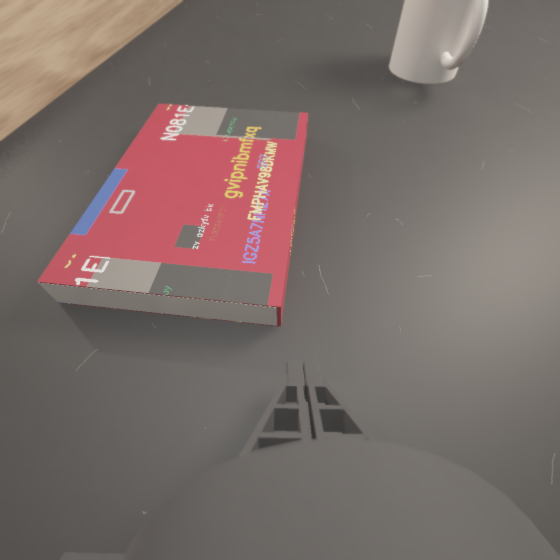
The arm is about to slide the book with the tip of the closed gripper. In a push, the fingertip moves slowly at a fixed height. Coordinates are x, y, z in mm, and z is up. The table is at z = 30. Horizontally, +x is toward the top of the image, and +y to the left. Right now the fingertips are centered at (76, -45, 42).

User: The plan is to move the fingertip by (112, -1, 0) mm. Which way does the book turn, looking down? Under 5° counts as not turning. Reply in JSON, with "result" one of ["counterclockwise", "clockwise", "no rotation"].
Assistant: {"result": "no rotation"}
